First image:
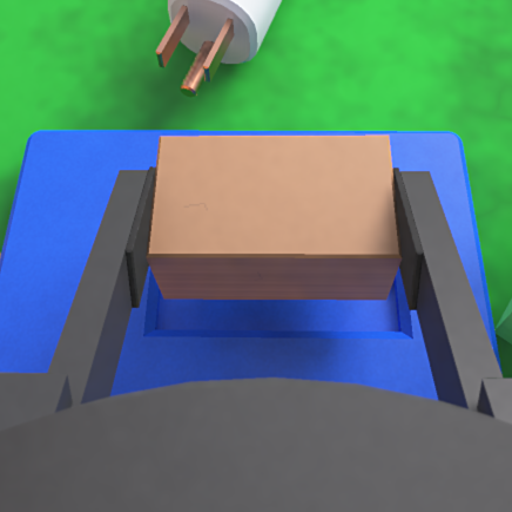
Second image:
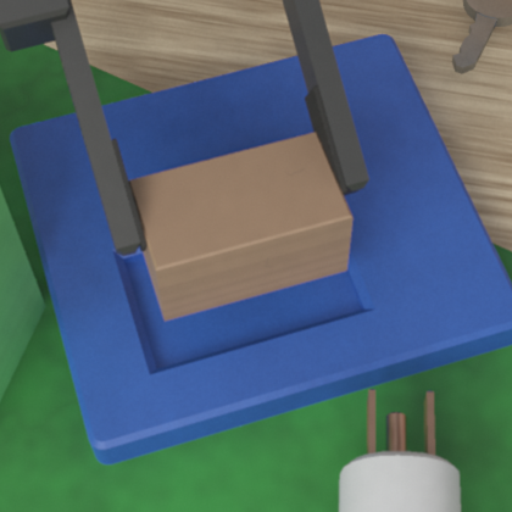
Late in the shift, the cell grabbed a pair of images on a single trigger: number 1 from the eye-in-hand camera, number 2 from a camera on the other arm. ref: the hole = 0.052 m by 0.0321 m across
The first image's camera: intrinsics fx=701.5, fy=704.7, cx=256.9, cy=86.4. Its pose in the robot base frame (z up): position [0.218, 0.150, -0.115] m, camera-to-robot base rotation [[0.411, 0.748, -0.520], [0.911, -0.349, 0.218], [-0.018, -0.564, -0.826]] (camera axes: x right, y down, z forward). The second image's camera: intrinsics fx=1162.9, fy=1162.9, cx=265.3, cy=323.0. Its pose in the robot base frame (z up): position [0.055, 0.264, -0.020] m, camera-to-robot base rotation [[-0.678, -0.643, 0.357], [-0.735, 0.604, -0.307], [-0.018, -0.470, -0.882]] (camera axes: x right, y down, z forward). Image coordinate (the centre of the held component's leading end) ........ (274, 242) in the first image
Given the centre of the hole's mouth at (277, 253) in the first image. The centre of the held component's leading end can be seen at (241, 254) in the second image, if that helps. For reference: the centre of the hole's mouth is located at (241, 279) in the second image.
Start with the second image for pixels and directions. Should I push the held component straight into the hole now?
Yes. It's lined up and straight, so guide it straight in.
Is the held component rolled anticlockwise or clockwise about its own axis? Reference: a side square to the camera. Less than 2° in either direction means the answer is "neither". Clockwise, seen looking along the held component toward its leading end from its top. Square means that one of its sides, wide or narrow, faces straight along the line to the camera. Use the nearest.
Anticlockwise
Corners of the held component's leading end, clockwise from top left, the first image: (176, 191), (373, 191), (383, 298), (167, 297)
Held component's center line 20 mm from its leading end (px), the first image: (273, 200)
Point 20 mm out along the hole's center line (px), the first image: (278, 216)
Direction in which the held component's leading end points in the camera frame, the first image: [0.03, 0.57, 0.82]
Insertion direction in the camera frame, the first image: [0.02, 0.56, 0.83]
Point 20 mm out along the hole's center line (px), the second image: (238, 234)
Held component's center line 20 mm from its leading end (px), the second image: (239, 206)
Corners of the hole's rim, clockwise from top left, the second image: (122, 254), (321, 199), (364, 304), (155, 365)
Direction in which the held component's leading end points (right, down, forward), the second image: [0.00, 0.47, 0.88]
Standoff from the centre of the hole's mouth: 10 mm
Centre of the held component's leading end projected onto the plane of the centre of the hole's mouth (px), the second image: (242, 274)
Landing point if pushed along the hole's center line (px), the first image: (274, 258)
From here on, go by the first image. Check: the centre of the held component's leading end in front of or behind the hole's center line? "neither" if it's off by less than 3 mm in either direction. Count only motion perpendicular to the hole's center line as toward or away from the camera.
neither
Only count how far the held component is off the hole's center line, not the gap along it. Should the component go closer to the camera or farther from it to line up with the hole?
Farther
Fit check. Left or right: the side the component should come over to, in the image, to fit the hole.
Right
